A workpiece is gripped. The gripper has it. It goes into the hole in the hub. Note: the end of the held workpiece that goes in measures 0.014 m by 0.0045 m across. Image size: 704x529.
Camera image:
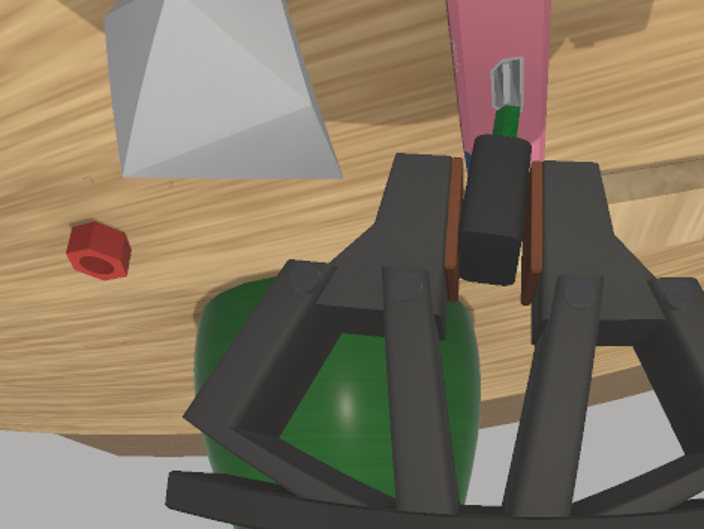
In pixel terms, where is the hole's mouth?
[507, 87]
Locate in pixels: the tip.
[506, 127]
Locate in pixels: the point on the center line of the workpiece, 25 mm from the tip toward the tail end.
[490, 241]
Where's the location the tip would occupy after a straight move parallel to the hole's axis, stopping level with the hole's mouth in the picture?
[499, 97]
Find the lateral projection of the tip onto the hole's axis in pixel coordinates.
[514, 117]
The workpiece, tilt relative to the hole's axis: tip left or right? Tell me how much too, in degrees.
Right, 15°
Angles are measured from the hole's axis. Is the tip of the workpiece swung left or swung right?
It's swung right.
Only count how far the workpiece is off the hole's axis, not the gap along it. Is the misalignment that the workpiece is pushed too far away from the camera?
Yes
